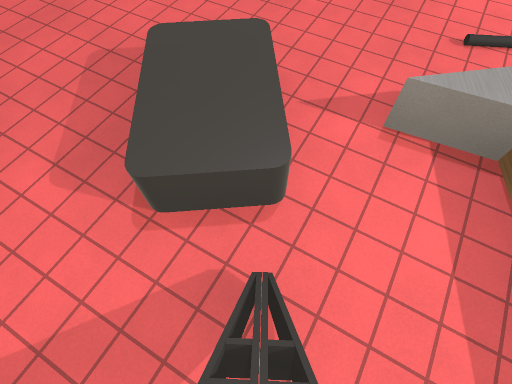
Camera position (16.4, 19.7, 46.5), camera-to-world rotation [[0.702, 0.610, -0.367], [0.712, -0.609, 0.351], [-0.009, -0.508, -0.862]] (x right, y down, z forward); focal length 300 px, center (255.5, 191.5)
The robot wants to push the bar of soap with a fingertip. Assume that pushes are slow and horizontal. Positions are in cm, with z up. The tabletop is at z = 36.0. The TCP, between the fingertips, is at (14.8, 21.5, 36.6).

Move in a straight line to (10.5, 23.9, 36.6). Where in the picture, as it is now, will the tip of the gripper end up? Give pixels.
(228, 164)

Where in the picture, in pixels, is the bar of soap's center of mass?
(213, 106)

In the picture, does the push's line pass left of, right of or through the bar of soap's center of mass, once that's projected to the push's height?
Through it

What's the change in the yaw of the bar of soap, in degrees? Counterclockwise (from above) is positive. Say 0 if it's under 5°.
0
